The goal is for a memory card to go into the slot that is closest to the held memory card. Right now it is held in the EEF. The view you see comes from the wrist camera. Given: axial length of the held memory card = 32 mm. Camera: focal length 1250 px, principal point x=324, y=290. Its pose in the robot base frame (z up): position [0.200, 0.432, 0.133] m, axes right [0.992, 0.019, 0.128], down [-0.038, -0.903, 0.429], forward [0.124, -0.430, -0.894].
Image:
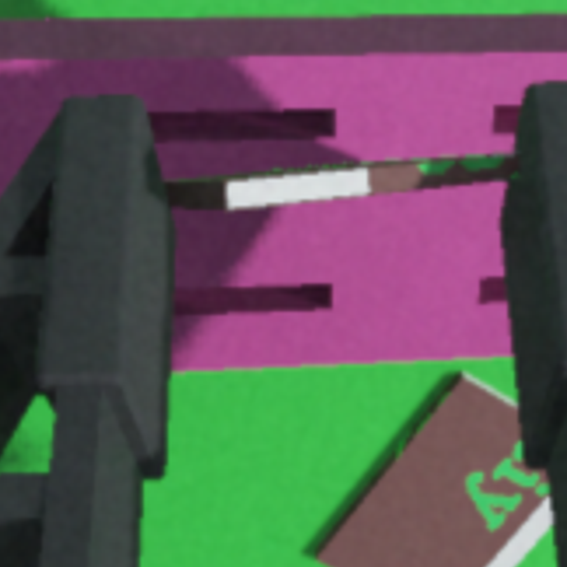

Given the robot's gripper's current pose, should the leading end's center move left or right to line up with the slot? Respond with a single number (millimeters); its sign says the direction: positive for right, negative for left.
-3

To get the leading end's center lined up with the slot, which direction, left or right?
left
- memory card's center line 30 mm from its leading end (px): x=373, y=179

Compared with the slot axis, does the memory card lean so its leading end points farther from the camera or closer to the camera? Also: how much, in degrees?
farther, 18°

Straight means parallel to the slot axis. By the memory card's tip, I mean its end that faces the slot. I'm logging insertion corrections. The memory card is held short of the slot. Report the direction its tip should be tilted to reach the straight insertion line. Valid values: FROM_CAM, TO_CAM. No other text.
TO_CAM

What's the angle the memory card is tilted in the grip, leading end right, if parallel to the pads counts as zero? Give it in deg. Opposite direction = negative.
-21

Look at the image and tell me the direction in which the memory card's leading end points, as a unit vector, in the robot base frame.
[-0.23, -0.34, -0.91]

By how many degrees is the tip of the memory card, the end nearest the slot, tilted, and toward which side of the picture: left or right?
16° to the left

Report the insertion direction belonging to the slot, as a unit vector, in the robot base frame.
[0.00, 0.00, -1.00]
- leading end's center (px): x=252, y=183
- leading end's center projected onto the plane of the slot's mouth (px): x=250, y=171

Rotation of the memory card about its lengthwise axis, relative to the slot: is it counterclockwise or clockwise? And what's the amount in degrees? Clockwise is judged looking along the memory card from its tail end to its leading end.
counterclockwise, 1°
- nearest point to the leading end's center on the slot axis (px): x=209, y=137

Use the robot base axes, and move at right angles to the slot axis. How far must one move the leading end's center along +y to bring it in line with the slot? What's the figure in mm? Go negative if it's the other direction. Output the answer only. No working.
5
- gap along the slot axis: 3 mm
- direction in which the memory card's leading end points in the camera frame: [-0.35, -0.07, 0.93]

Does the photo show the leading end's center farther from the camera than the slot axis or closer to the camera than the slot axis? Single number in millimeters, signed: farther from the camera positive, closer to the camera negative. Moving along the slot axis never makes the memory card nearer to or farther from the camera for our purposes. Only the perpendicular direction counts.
5
